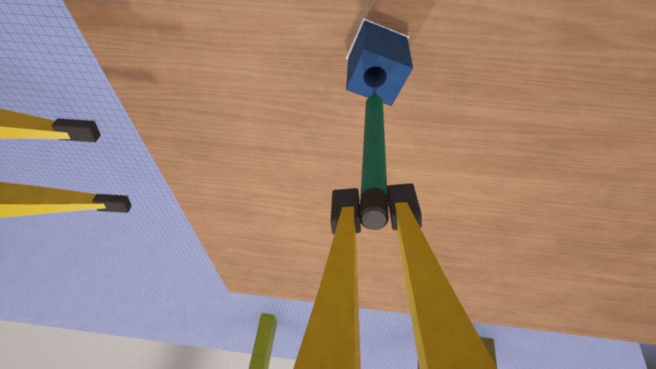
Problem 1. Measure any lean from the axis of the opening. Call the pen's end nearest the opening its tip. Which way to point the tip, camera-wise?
Toward the camera.

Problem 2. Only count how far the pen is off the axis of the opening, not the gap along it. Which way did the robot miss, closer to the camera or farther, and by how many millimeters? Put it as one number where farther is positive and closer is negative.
+10.1 mm

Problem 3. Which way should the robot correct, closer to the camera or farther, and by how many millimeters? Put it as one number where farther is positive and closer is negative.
-10.1 mm
